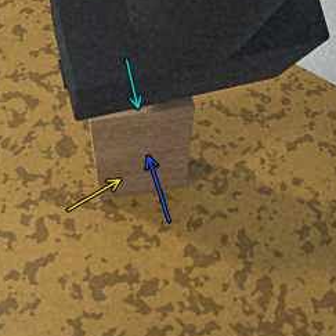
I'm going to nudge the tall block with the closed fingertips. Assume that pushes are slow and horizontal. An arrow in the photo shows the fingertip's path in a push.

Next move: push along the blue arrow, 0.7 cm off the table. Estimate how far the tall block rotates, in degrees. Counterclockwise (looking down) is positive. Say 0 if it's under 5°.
29
